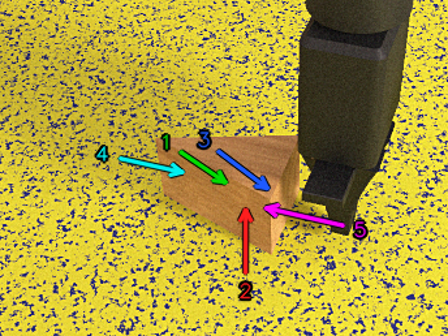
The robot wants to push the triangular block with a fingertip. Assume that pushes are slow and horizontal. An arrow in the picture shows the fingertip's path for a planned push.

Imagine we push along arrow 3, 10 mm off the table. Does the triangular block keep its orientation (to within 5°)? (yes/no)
no
